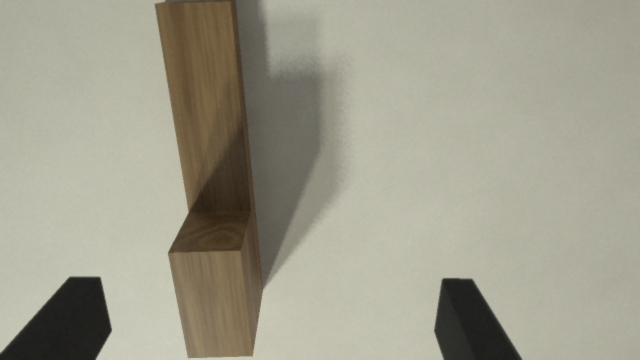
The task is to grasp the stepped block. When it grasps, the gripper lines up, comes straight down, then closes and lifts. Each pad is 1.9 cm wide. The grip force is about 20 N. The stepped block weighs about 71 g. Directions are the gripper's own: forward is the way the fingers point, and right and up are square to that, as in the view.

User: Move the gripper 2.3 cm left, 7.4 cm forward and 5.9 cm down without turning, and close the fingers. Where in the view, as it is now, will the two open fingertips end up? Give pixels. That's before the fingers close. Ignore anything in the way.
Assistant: (143, 301) and (336, 302)

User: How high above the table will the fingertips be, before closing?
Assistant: 3.1 cm

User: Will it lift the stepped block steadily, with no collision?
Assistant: Yes.
